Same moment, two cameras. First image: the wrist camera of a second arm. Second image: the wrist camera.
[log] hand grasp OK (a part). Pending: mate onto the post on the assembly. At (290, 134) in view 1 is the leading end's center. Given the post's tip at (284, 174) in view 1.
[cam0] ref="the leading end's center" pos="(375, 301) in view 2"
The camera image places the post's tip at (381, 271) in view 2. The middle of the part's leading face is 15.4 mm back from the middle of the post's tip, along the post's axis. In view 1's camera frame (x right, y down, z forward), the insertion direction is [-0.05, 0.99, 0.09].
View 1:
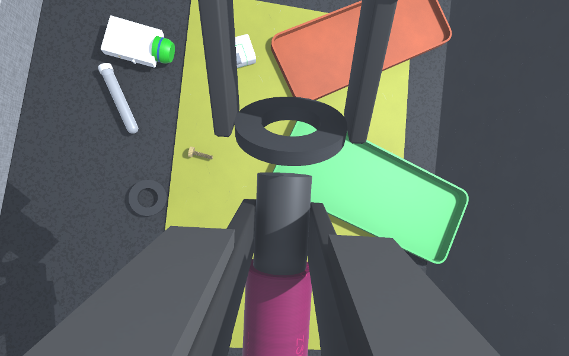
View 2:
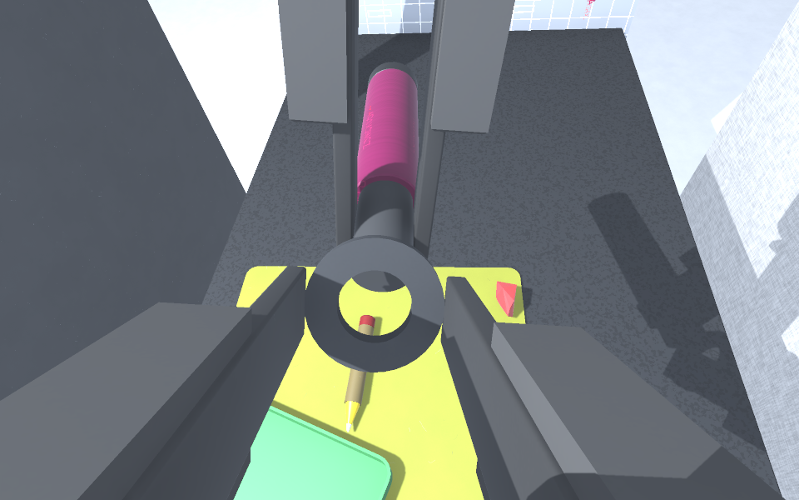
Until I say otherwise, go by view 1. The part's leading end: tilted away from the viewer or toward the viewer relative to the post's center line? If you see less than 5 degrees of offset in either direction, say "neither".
Away

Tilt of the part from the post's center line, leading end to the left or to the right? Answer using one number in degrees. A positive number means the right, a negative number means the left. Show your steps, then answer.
Leading end at (290, 134)
10 mm back along its center line: (291, 109)
If it were straight, that would be at (291, 107)
The difference has a component of 0.2 px to the left
At about 2.75 px/mm, that's 0.2 / 2.75 = 0.1 mm
Its rear end leans asin(0.1 / 10) = 1° that way, so its leading end points to the right
Answer: +1

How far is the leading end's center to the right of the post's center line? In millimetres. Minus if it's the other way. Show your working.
Leading end at (290, 134), post at (284, 174)
Gap along the axis ≈ 15.4 mm
Pushed straight on, it lands at (288, 175)
Its miss has a component of 3.3 px to the right
Scale that way ≈ 2.6 px/mm
Offset = 3.3 / 2.6 = 1.3 mm
Answer: +1.3
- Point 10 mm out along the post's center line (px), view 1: (286, 148)
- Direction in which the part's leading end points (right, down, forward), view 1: [-0.03, 0.78, 0.63]
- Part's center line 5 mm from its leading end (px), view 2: (374, 306)
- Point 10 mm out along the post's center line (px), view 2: (379, 294)
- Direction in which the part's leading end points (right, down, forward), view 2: [-0.03, -0.20, 0.98]
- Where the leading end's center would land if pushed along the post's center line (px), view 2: (377, 264)
